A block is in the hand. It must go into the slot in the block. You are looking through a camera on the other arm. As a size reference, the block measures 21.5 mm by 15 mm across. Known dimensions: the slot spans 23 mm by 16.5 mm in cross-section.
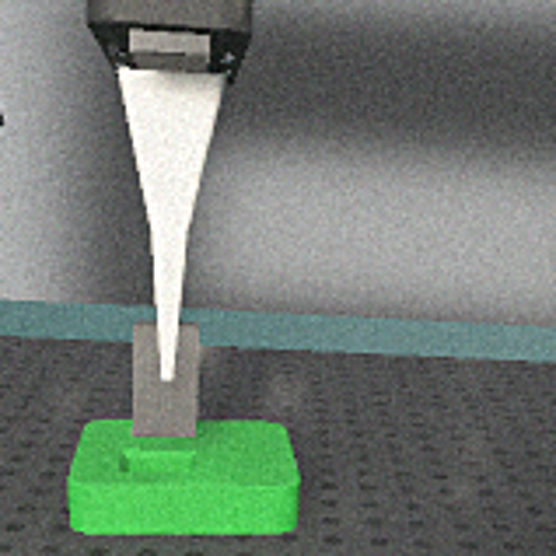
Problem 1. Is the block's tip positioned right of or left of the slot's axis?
Right
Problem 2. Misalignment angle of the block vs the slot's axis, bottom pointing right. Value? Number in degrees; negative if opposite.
0
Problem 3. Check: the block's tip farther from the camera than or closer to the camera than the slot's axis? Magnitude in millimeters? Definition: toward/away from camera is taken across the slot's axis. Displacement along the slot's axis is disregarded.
Unclear from this view: somewhere between 19 mm closer and 5 mm closer. I'd look again from closer, or from another side.
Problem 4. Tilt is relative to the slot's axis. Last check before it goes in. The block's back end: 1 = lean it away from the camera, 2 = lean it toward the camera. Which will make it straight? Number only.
2
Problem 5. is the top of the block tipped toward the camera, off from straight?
no
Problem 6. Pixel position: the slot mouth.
(158, 460)
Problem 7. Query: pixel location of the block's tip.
(164, 432)
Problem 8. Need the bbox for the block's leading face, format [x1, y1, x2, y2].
[133, 427, 194, 437]
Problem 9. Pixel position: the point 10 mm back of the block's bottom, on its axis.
(165, 403)
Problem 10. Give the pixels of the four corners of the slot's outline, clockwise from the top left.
(127, 452), (191, 452), (191, 469), (124, 469)
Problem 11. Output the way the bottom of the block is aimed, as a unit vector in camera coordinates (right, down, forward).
[-0.05, 0.98, 0.19]
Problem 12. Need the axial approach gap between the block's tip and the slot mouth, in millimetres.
13
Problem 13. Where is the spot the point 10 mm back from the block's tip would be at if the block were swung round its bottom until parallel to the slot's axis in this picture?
(165, 404)
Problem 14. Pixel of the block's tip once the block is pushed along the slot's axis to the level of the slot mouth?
(164, 468)
